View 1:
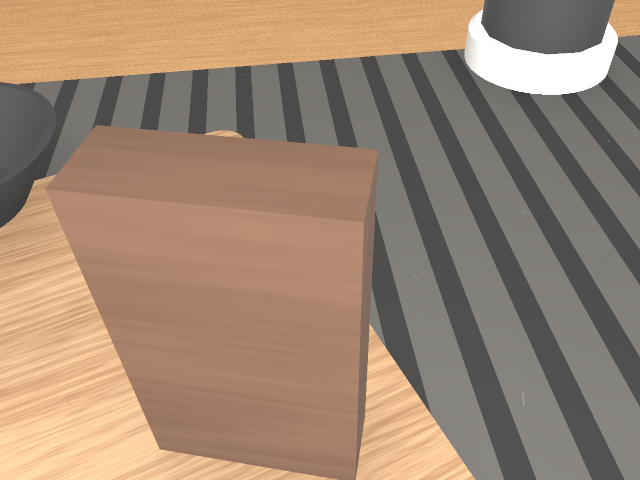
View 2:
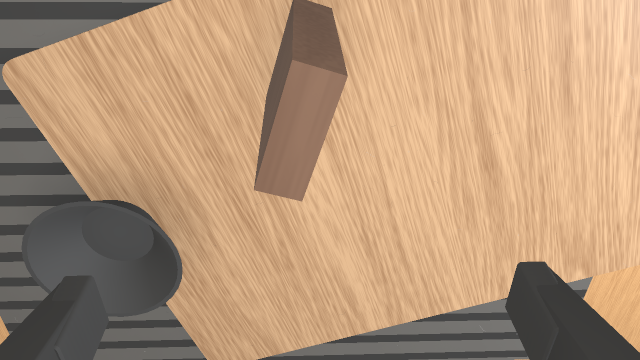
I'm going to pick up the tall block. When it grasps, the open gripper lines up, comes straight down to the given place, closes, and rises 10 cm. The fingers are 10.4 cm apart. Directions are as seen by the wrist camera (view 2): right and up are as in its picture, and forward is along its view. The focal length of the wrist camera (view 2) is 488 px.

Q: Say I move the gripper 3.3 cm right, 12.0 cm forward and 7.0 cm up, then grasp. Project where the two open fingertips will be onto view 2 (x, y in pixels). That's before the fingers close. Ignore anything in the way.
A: (275, 99) and (482, 95)

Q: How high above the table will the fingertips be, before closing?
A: 7.5 cm

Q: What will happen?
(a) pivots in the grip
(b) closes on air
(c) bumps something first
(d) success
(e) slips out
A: c

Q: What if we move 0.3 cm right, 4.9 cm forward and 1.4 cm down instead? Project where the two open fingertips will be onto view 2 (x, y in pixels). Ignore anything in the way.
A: (173, 303) and (465, 294)

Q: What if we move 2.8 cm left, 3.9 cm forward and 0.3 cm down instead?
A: (71, 279) and (383, 269)

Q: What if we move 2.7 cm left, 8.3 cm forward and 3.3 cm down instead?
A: (126, 329) and (371, 320)

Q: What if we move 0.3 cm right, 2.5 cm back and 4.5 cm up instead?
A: (64, 103) and (572, 92)

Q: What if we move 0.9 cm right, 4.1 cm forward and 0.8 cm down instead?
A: (184, 292) and (490, 282)
